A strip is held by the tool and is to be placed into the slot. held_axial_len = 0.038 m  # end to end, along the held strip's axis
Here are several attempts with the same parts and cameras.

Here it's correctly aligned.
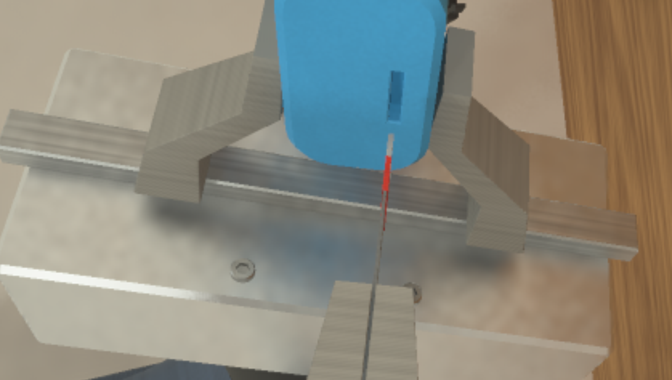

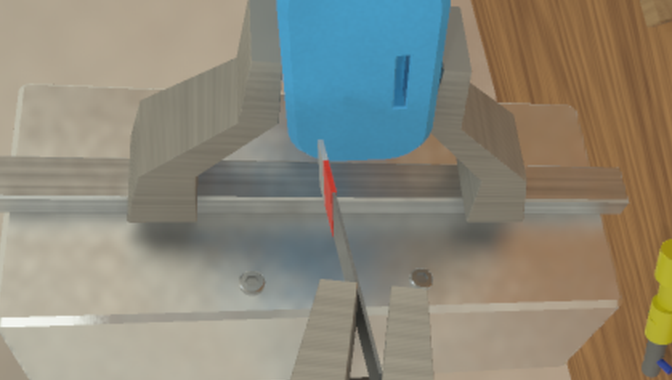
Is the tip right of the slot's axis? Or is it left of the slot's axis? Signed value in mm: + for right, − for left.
-13.5
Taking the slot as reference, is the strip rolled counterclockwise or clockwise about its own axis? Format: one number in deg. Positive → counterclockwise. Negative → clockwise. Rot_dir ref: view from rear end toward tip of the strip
0
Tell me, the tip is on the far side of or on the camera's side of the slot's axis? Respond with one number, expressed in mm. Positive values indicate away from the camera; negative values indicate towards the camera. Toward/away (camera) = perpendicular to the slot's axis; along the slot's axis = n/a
2.4
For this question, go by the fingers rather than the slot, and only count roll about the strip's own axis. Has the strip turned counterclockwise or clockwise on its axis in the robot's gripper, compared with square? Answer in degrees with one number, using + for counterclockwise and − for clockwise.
1
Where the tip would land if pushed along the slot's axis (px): (316,101)

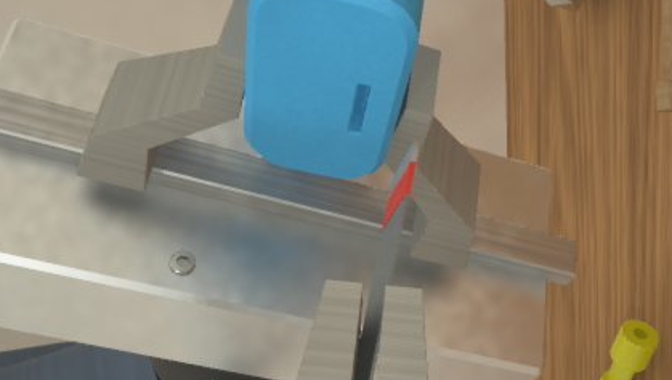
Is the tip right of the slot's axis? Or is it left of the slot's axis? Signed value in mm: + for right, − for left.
8.2
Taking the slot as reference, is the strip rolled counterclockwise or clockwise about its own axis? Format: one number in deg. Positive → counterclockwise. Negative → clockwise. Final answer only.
-8
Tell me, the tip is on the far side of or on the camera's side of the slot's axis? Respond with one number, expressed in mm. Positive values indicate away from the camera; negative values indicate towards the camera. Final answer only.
-2.6
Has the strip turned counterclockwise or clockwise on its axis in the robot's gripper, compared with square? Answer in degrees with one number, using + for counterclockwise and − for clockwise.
-15
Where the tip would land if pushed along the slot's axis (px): (412,109)

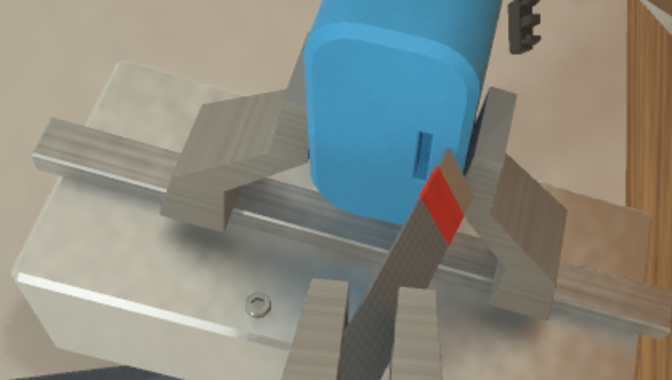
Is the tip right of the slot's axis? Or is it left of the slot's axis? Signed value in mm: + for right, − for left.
6.0
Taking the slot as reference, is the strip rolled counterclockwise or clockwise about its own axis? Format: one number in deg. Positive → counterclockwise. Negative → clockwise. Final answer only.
30
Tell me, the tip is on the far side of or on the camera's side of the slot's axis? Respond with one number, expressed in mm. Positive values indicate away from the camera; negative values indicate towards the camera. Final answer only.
0.1
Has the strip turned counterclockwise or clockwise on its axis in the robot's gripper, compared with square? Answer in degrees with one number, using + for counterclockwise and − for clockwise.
30
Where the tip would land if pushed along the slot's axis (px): (461,168)

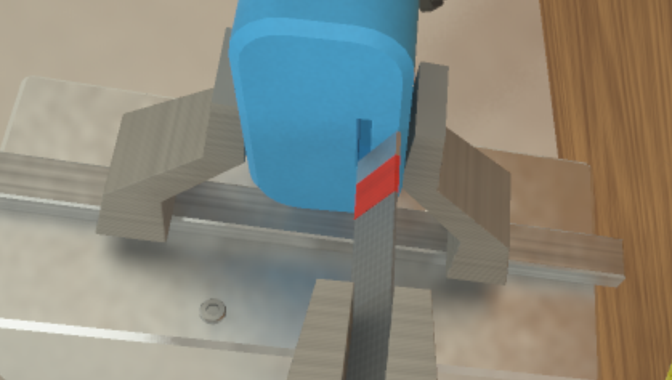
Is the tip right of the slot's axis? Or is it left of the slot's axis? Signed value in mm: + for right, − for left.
2.2
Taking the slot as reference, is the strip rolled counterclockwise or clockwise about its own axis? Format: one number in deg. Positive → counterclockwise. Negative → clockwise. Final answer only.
-31
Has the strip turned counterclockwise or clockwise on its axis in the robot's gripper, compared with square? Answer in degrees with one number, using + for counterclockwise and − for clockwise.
-31
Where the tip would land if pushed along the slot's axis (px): (378,146)

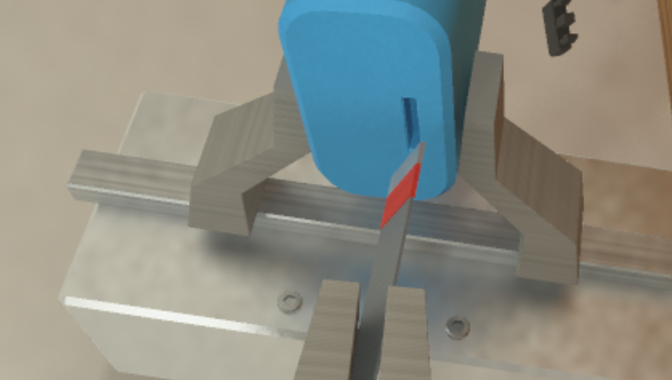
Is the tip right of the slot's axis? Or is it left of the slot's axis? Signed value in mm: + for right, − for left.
0.5
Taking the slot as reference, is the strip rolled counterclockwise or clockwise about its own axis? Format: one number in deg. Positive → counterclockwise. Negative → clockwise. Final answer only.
-30
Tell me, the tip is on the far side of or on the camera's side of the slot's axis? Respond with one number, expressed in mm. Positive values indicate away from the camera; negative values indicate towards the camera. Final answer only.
1.4
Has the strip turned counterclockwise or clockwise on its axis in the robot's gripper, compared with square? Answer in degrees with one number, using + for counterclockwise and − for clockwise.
-21
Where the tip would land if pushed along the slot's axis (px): (414,132)
